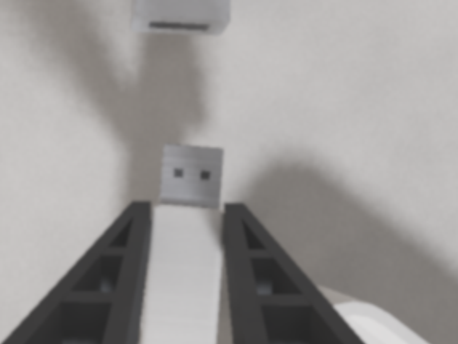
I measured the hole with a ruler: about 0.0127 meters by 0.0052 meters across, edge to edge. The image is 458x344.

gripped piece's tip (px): [194, 146]
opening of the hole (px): [179, 26]
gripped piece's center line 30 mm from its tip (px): [181, 299]
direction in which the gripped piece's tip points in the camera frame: [0.08, -0.99, 0.15]
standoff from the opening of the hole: 24.8 mm
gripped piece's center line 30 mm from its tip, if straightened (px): [191, 300]
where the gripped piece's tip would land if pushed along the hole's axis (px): [195, 27]
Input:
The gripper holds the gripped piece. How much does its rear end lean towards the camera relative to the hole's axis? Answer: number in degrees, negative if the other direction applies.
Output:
-1.2
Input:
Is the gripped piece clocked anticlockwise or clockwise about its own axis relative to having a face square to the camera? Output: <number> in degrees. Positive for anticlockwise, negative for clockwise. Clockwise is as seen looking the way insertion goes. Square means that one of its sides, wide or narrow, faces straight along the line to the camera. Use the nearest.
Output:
-0.2
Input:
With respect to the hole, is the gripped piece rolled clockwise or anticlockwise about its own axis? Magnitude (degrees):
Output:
anticlockwise, 7.8°
